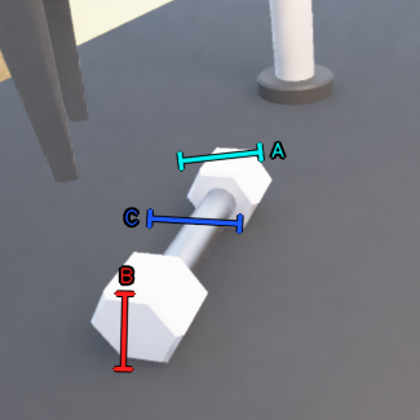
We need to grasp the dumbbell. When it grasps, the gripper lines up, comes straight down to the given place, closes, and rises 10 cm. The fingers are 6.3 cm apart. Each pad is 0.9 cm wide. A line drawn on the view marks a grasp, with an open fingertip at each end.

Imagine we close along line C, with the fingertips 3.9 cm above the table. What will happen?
The fingers miss it, and close on air.
